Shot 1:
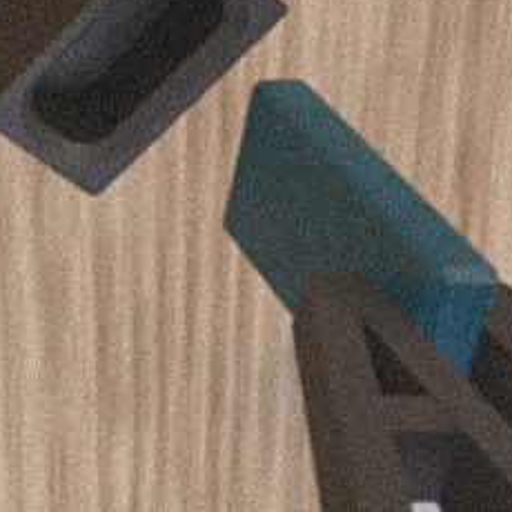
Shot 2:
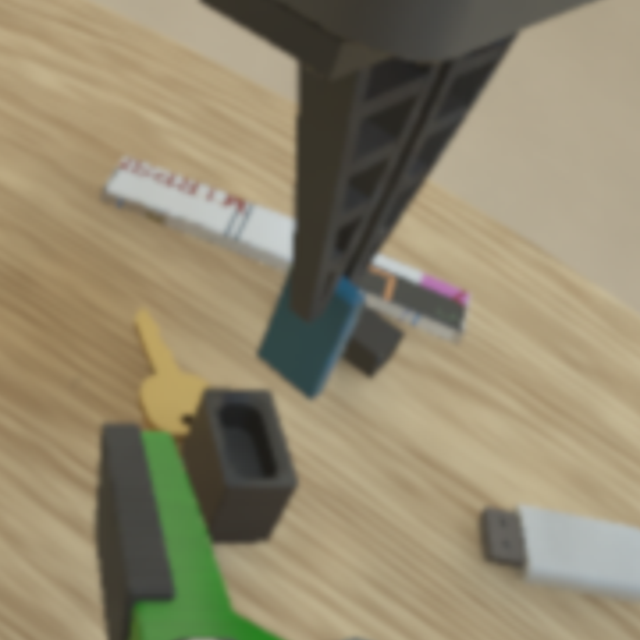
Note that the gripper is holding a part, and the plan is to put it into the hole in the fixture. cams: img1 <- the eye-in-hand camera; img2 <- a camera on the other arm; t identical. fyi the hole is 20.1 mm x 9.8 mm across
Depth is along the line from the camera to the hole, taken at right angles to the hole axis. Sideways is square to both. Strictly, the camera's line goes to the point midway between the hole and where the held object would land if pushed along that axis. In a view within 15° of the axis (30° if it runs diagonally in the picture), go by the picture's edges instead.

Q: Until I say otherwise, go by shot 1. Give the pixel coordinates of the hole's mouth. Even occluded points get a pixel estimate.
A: (132, 64)
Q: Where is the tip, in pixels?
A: (259, 152)
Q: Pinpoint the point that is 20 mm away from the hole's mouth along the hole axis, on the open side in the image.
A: (228, 182)
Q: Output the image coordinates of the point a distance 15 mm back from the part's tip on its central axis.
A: (353, 258)
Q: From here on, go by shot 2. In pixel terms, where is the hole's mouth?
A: (250, 435)
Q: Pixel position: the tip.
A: (287, 375)
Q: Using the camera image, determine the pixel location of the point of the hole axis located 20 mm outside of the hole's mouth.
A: (279, 368)
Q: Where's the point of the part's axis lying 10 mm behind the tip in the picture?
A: (303, 340)
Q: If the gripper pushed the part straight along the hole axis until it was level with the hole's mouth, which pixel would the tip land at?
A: (265, 425)
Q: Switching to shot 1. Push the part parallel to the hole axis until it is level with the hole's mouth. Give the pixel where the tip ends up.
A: (184, 65)
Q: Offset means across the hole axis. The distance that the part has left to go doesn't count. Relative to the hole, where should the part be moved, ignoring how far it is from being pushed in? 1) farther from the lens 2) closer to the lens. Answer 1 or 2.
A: 2
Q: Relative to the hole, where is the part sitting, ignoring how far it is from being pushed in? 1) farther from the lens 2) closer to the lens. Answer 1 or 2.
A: 1
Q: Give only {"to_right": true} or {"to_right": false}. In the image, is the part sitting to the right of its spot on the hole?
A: {"to_right": true}
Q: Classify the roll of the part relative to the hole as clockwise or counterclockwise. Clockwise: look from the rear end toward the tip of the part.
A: counterclockwise
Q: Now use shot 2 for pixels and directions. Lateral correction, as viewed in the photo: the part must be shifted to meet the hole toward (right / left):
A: Left
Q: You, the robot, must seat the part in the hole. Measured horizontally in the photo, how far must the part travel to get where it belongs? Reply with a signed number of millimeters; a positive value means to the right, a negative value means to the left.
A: -2.0 mm
